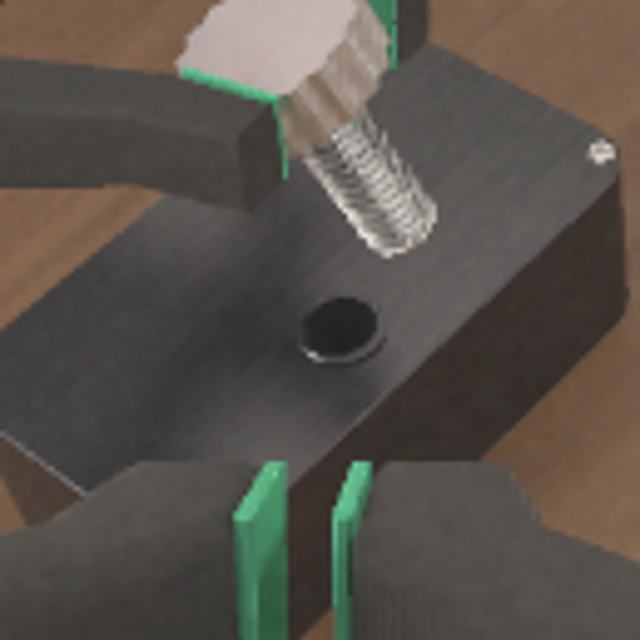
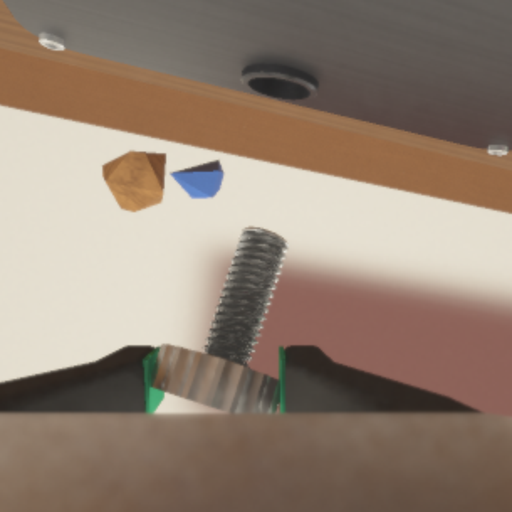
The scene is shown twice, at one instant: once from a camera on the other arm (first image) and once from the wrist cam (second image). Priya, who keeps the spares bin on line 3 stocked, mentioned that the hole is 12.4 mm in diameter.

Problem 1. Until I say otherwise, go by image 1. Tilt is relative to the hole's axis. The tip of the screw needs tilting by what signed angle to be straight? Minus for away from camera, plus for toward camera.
-5°
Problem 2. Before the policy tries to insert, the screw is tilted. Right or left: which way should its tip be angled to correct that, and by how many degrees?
Left, 20 degrees
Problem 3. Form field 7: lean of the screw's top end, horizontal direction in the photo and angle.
Left, 20°
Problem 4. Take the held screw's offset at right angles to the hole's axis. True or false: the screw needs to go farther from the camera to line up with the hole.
True
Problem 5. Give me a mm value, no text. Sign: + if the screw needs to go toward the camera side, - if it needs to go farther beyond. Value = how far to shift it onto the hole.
-8.2
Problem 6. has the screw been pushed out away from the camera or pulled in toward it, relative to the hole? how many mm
pulled in toward the camera, 8.2 mm
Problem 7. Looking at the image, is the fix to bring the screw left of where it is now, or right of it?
The fix is to bring it left.
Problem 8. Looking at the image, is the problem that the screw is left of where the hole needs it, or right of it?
It's right of it.
